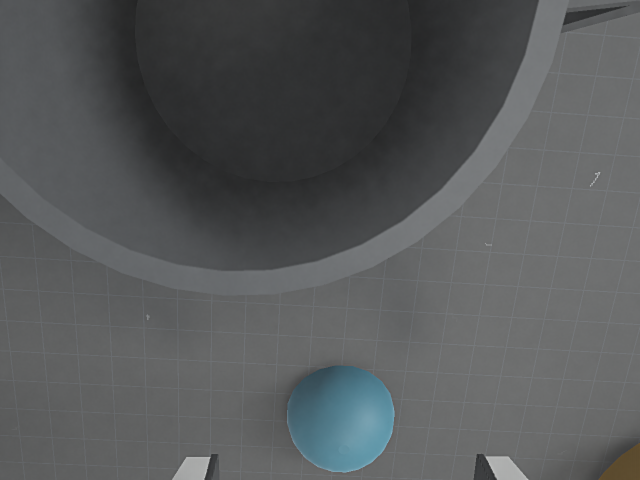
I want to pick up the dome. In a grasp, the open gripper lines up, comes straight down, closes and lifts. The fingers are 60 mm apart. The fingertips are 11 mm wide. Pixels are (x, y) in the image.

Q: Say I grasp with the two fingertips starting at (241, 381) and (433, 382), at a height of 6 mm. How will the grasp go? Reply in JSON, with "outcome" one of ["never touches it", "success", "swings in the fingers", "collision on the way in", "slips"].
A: {"outcome": "slips"}
